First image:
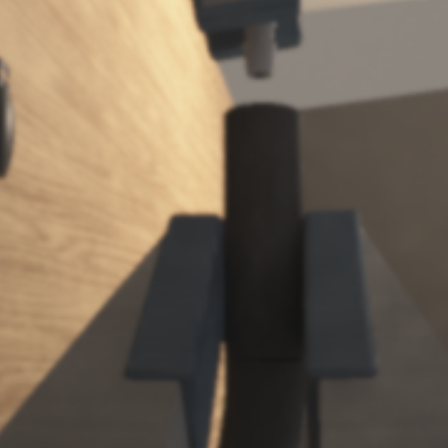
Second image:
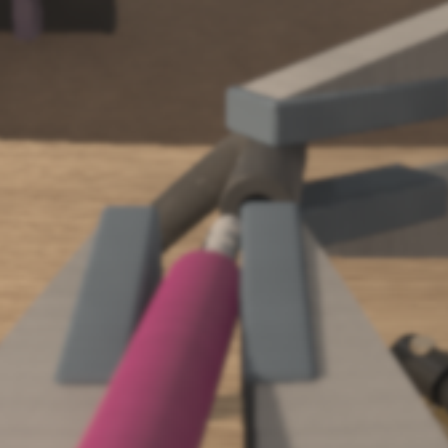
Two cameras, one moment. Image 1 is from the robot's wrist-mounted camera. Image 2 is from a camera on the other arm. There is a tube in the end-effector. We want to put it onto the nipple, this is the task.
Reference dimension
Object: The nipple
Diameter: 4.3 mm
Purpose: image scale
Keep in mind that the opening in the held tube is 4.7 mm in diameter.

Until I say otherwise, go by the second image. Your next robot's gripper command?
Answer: Shift the tube 0.2 cm left and 0.1 cm away from the camera. Then slide it straight on.
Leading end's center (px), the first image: (262, 112)
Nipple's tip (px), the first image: (259, 75)
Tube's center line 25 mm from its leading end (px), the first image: (265, 321)
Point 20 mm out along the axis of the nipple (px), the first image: (261, 233)
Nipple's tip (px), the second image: (229, 229)
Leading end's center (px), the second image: (257, 211)
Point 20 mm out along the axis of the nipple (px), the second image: (247, 181)
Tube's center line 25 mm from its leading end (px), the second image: (274, 158)
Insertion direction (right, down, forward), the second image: [-0.11, 0.08, -0.99]
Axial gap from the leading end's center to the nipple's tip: 0.6 cm
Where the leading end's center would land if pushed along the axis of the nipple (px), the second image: (252, 226)
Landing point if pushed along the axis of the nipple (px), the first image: (261, 68)
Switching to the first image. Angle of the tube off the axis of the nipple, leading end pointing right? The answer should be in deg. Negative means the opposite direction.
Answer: 0
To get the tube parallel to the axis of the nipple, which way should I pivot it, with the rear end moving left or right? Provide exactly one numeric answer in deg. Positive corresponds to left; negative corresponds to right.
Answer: 0
